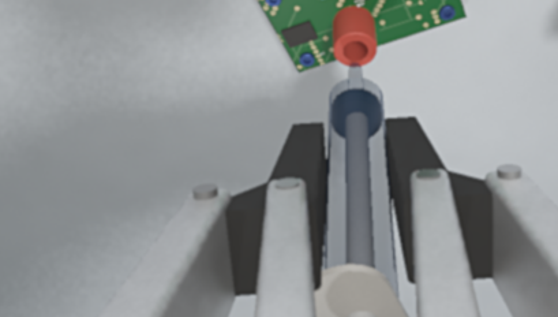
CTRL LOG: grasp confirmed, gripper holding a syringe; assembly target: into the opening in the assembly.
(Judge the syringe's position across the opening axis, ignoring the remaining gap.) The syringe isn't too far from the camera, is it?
Yes, it is.

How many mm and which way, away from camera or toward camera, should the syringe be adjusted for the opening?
4.6 mm toward the camera.

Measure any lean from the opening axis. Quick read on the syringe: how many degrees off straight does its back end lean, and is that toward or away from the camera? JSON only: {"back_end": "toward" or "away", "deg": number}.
{"back_end": "toward", "deg": 5}

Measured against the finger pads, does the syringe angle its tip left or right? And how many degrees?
Right, 1°

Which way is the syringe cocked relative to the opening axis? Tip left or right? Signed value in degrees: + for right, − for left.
1

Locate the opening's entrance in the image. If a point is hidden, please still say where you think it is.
(355,51)

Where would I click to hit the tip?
(355,67)

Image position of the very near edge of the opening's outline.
(354,40)

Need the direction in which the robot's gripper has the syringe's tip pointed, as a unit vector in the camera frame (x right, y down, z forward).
[-0.03, -0.61, 0.79]

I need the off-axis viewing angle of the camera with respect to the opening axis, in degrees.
37°

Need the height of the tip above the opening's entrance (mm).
2.5 mm

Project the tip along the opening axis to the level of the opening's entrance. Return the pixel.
(355,62)
